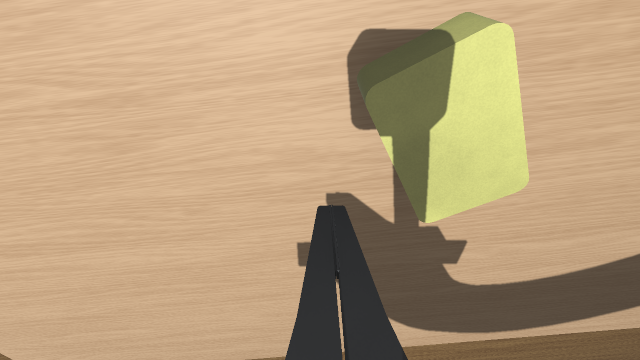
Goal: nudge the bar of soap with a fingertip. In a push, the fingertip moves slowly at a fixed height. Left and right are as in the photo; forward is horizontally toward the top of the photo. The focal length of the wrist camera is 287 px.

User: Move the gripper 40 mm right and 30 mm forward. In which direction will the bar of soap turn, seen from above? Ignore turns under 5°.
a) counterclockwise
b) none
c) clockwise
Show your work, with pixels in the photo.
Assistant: The push goes from (330, 208) to (419, 158).
In the photo, it goes mostly right.
The center of mass is at (445, 132). Projected to the push's height, it's at (451, 140).
The push's line passes through the center of mass.
Pushing right, through the center of mass, slides it with almost no turn.
Answer: b

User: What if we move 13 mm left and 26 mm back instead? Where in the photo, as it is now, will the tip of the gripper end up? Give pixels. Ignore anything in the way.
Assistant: (307, 242)

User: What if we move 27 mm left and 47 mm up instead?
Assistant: (269, 294)

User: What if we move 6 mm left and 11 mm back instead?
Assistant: (319, 223)
